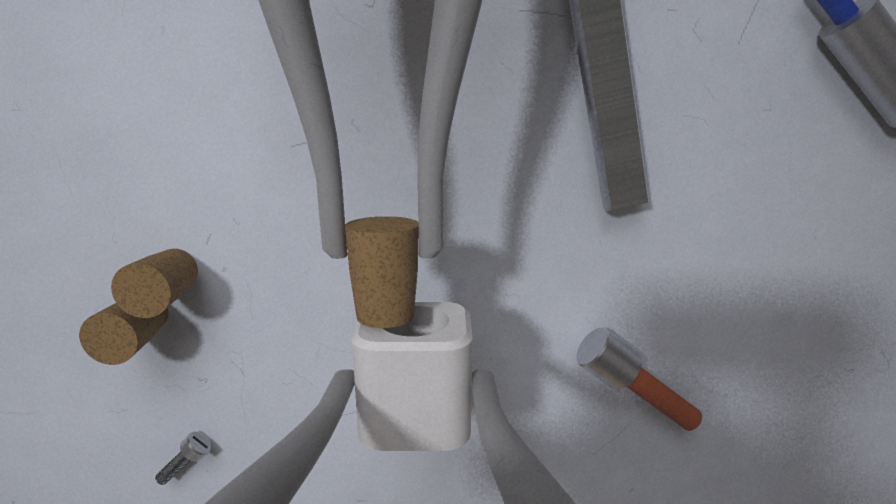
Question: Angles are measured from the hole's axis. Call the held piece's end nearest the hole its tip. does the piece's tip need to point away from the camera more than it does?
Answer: yes

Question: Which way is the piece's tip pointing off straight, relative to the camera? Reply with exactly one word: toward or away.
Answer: toward

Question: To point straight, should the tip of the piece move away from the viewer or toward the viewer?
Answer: away

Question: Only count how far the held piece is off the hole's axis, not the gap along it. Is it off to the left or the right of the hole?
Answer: left

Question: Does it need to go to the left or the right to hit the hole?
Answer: right

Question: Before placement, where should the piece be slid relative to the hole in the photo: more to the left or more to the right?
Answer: It should be slid more to the right.
